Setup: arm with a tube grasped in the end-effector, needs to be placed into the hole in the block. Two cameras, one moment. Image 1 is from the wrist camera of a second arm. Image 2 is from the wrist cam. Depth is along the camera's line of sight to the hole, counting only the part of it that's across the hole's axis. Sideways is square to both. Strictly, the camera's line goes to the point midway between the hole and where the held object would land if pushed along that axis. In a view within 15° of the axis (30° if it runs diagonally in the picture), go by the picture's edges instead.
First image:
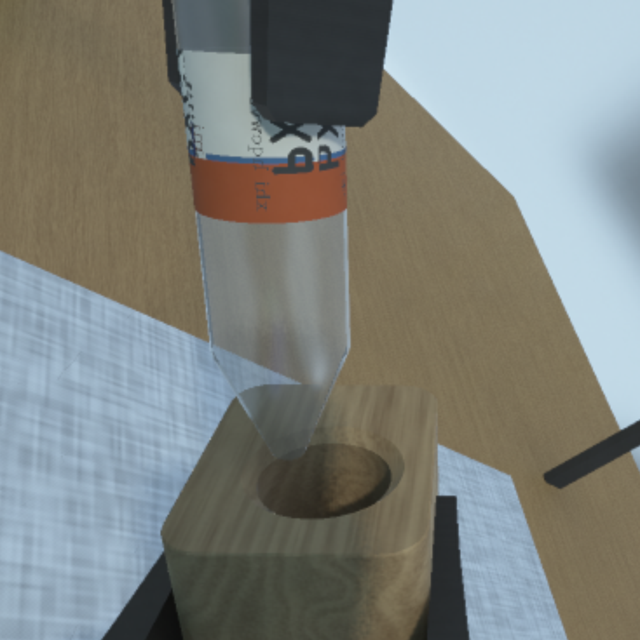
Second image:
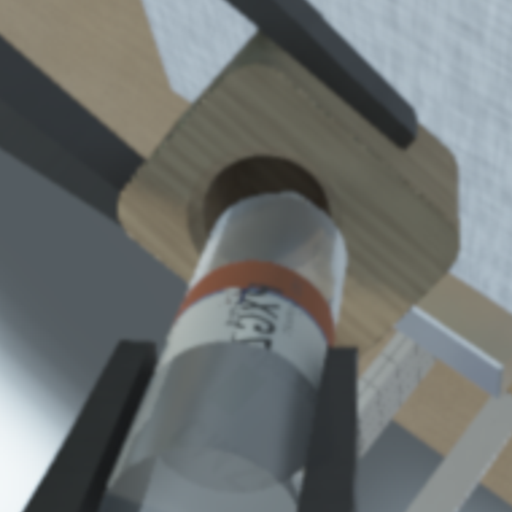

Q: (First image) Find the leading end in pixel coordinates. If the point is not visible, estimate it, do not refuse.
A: (288, 451)
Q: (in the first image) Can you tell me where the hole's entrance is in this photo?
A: (323, 468)
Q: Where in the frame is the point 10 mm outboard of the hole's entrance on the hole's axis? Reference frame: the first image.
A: (318, 407)
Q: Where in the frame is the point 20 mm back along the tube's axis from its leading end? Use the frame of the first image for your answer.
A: (280, 319)
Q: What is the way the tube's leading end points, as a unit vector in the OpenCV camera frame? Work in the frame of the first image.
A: [-0.04, 0.91, 0.42]
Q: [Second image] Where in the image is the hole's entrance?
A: (264, 220)
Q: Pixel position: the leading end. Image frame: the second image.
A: (291, 207)
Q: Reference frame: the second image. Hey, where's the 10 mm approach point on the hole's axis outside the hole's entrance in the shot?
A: (253, 247)
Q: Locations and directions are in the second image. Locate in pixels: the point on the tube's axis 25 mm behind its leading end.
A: (268, 290)
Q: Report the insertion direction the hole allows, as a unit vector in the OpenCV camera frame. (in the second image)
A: [0.02, -0.31, 0.95]
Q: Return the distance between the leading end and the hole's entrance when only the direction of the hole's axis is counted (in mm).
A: 2.0
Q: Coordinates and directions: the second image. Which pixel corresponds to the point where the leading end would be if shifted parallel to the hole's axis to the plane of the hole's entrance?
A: (292, 202)
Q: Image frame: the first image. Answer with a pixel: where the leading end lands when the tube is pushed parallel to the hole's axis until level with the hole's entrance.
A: (290, 463)
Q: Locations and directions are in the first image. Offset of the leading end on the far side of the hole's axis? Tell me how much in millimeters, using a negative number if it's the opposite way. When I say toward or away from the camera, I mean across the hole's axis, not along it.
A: 2.3
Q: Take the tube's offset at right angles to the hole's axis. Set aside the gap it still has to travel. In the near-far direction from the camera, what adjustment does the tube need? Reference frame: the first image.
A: Move it nearer the camera.
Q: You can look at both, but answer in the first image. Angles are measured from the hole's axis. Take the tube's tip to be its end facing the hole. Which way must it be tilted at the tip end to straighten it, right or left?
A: right
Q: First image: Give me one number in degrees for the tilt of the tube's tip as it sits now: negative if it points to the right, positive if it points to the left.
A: +2.1°
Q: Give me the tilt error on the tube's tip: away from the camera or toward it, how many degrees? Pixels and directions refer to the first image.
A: Toward the camera, 2.1°
